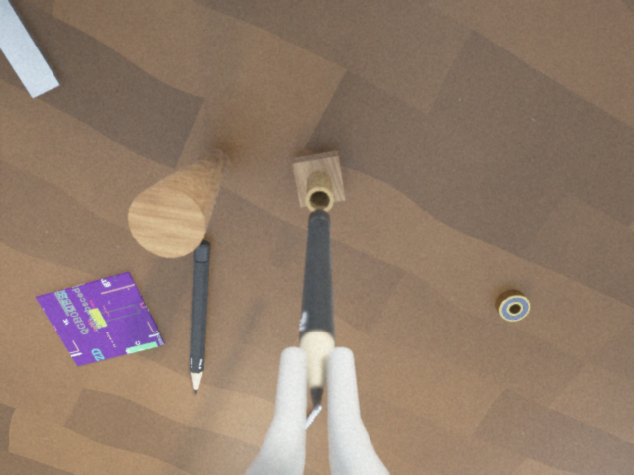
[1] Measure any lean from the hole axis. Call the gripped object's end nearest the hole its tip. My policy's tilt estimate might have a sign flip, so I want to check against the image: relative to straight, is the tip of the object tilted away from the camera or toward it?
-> The tip is tilted away from the camera.
